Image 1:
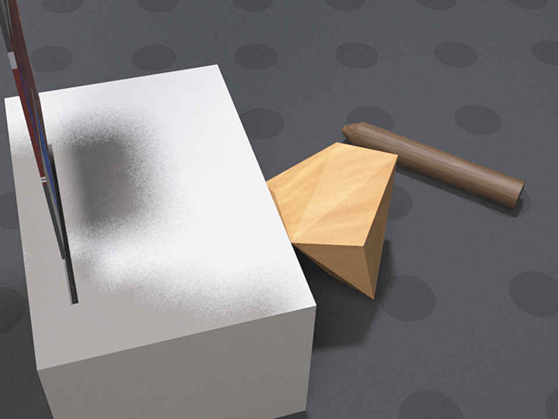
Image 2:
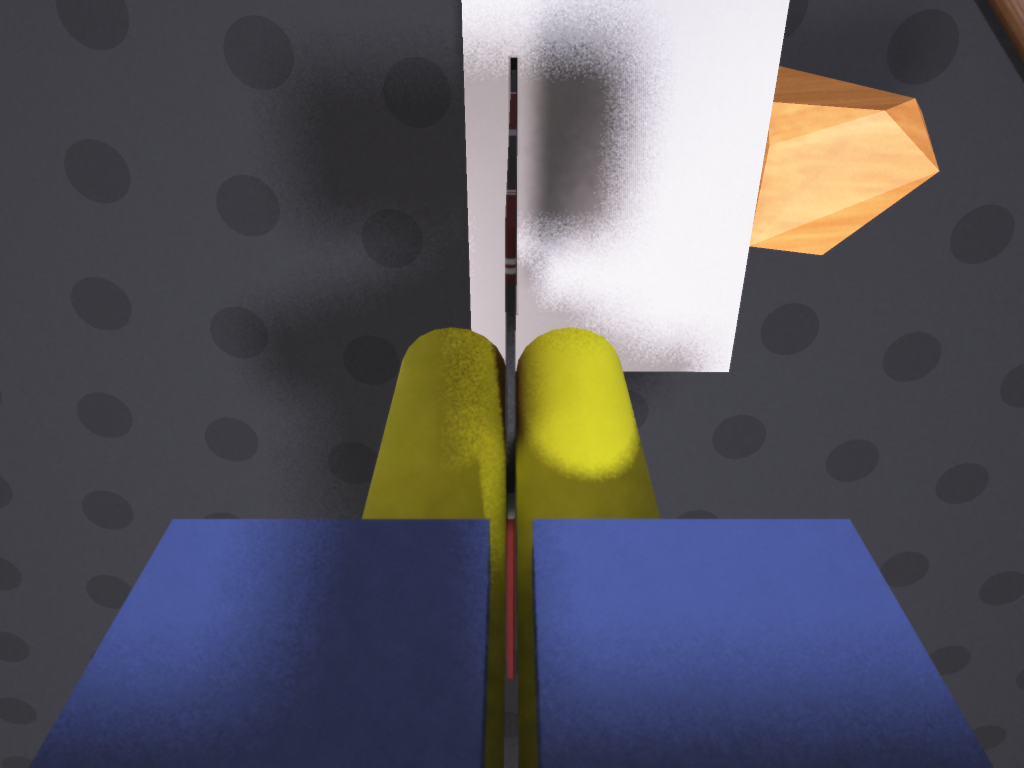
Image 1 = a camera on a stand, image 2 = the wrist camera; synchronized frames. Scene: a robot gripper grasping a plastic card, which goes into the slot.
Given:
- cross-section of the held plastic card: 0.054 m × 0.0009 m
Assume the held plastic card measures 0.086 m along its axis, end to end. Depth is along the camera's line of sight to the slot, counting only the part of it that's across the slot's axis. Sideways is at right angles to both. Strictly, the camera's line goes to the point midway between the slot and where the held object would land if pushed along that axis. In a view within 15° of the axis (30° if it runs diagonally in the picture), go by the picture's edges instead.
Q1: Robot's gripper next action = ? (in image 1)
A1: It's lined up and straight, so guide it straight in.
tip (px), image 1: x=50, y=173
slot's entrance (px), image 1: x=60, y=215
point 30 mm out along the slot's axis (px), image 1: x=37, y=122
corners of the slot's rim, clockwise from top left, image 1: x=46, y=146, x=51, y=145, x=77, y=298, x=71, y=299
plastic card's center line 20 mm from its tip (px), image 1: x=33, y=106
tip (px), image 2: x=513, y=217
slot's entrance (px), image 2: x=513, y=196
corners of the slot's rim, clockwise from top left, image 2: x=510, y=62, x=517, y=62, x=516, y=309, x=510, y=309
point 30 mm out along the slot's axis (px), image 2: x=513, y=245
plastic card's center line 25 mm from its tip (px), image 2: x=513, y=264
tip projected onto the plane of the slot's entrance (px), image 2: x=513, y=196
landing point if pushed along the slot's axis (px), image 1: x=60, y=215
